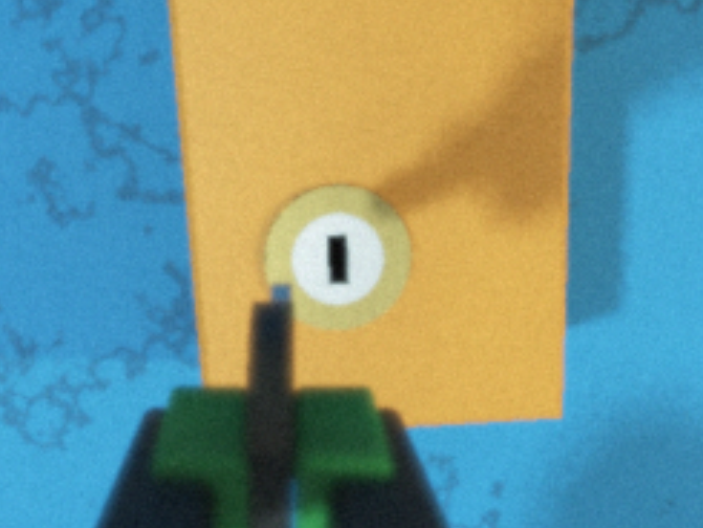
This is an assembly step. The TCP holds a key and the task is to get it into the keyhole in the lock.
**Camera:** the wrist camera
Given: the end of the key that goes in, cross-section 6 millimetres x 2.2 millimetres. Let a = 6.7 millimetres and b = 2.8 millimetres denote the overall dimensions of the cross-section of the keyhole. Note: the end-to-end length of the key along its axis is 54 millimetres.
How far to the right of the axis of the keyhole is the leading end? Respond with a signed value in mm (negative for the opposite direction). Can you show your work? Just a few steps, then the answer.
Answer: Leading end at (282,290), keyhole at (337,259)
Gap along the axis ≈ 28.2 mm
Pushed straight in, it lands at (280,238)
Its miss has a component of 57.6 px left
Scale that way ≈ 7.54 px/mm
Offset = 57.6 / 7.54 = 7.6 mm
Answer: -7.6
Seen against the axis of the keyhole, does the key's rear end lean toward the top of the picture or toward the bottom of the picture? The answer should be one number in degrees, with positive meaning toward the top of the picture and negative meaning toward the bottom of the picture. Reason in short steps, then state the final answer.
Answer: Leading end at (282,290)
50 mm back along its center line: (270,466)
If it were straight, that would be at (288,453)
The difference has a component of 13.3 px toward the bottom of the picture
At about 12.47 px/mm, that's 13.3 / 12.47 = 1.1 mm
Its rear end leans asin(1.1 / 50) = 1° that way, so its leading end points toward the top of the picture
Answer: -1
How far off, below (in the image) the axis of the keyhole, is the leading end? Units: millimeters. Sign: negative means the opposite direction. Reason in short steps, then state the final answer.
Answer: Leading end at (282,290), keyhole at (337,259)
Gap along the axis ≈ 28.2 mm
Pushed straight in, it lands at (280,238)
Its miss has a component of 20.7 px toward the top of the picture
Scale that way ≈ 7.49 px/mm
Offset = 20.7 / 7.49 = 2.8 mm
Answer: -2.8
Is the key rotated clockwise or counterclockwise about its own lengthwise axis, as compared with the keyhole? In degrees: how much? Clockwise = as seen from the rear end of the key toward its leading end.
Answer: clockwise, 4 degrees
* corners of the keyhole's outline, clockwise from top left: (326,235), (347,234), (349,283), (328,284)
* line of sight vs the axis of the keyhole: 13 degrees
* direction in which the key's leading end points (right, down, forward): [0.03, -0.40, 0.92]
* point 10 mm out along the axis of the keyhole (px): (341,277)
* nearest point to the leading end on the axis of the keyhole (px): (350,314)
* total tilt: 2 degrees
